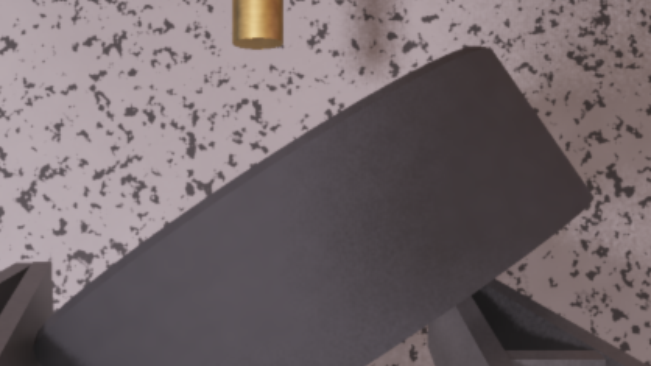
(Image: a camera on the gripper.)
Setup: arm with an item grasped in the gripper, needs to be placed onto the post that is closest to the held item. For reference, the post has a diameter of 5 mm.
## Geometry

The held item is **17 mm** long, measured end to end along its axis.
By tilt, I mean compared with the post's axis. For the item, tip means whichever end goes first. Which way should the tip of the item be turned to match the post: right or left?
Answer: Right
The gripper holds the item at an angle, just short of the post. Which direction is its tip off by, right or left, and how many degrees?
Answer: Left, 33 degrees
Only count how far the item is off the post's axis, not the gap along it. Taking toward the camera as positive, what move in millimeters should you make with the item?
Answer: -3 mm
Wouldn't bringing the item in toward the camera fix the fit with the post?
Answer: No
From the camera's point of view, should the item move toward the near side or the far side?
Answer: Toward the far side.
